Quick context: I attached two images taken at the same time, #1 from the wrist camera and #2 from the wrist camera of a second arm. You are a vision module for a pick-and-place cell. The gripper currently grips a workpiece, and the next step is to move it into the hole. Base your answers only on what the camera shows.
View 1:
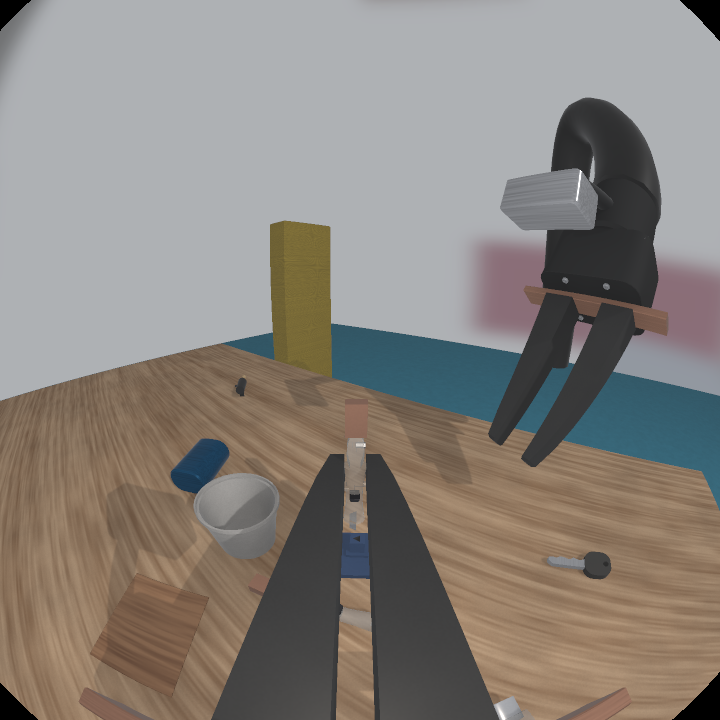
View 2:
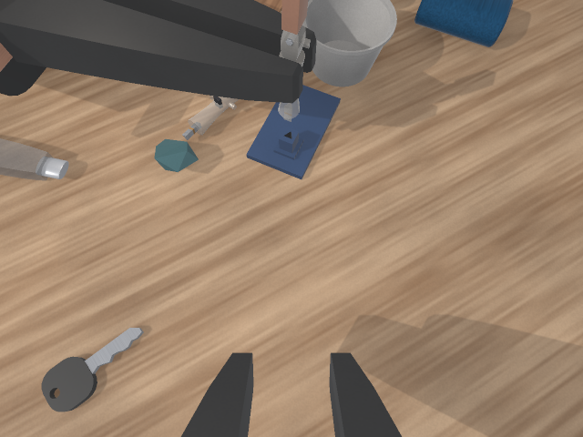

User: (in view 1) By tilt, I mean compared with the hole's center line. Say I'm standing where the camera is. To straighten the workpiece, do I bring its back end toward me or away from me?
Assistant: Toward
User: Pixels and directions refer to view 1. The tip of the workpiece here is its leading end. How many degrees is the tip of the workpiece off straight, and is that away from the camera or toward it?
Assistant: 2°, toward the camera
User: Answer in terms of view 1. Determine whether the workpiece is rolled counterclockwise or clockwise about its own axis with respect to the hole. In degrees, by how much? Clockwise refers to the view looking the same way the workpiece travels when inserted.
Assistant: Can't tell exactly from this view: probably between 9° clockwise and 23° counterclockwise. A closer look or another angle would help.
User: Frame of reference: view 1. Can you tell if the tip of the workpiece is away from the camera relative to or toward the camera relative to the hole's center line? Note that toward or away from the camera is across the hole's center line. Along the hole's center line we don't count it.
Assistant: Toward
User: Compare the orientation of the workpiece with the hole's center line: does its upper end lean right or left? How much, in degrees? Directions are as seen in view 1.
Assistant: 1° right
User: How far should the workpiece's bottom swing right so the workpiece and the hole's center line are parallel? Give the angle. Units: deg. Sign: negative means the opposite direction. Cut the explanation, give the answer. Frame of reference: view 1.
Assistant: 1
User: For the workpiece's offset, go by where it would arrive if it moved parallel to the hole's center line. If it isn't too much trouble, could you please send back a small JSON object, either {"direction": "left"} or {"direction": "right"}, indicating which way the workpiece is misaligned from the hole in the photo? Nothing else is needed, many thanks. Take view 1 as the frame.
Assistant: {"direction": "left"}
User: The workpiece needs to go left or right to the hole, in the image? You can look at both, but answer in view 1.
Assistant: Right
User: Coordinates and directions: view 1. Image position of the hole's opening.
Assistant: [357, 538]
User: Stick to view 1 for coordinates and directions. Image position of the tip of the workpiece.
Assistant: [353, 527]
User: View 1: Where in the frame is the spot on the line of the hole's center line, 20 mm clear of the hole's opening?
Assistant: [357, 513]
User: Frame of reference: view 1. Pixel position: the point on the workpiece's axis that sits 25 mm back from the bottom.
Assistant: [354, 490]
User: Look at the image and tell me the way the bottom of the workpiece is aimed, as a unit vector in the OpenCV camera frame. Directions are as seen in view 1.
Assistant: [-0.02, 0.97, 0.24]
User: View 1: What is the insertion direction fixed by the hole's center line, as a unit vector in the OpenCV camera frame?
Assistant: [0.00, 0.96, 0.27]
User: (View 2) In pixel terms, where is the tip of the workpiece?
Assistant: [288, 118]
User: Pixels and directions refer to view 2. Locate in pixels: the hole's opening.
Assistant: [288, 135]
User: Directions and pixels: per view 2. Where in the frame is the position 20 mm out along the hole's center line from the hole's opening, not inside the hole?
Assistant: [289, 109]
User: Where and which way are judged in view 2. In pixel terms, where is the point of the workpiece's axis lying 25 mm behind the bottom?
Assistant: [290, 82]
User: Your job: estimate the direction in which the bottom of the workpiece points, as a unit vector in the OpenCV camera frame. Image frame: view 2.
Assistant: [-0.04, 0.35, 0.94]
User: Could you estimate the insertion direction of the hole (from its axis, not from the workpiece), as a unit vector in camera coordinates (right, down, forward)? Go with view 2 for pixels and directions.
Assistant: [-0.01, 0.37, 0.93]
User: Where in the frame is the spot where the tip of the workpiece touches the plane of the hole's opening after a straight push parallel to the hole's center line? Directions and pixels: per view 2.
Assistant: [288, 131]
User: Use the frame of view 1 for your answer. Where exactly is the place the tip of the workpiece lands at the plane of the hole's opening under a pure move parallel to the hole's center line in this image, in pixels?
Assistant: [353, 540]
